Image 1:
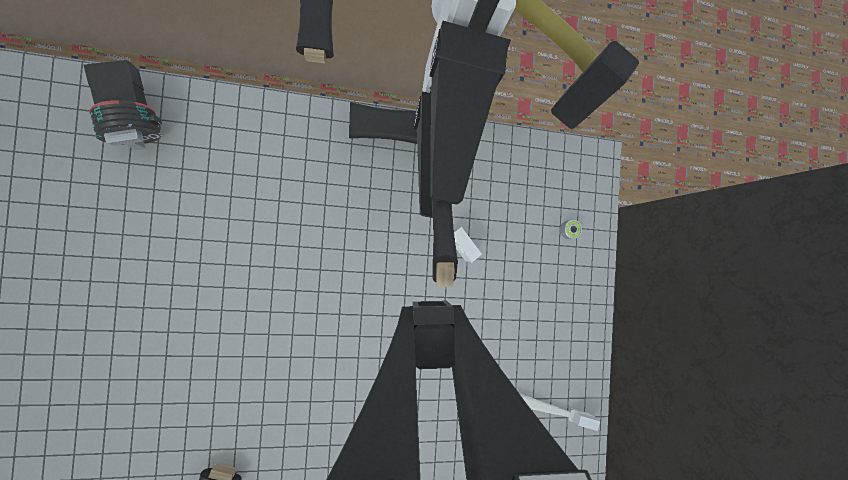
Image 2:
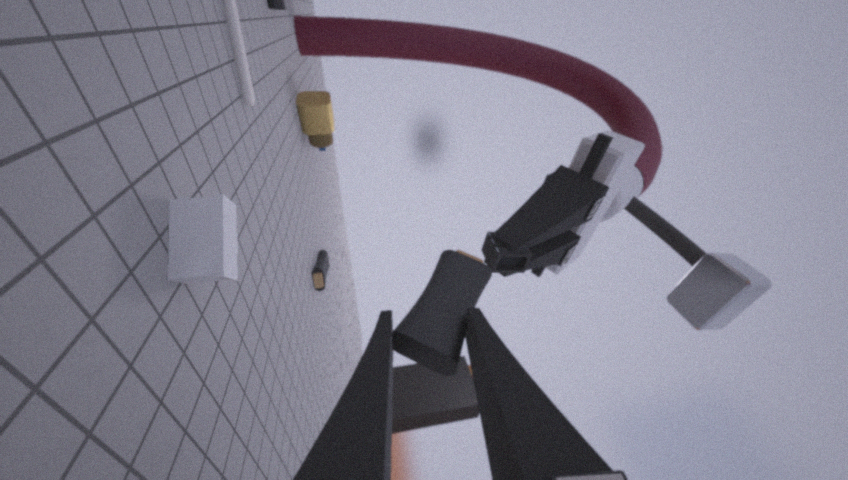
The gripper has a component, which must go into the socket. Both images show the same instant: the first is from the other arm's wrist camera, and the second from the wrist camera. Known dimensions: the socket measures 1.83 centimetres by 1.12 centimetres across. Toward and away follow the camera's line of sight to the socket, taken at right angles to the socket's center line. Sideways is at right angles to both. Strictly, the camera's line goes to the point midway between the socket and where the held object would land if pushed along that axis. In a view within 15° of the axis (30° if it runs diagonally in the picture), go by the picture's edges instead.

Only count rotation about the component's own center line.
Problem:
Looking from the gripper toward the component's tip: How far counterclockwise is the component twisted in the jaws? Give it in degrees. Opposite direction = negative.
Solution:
-12.9
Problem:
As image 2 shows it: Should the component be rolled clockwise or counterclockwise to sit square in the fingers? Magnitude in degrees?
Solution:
counterclockwise, 12.9°
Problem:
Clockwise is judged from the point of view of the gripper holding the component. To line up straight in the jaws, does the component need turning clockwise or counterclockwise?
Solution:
counterclockwise
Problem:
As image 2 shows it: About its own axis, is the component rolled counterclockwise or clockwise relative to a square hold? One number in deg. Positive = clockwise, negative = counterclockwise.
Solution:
12.9
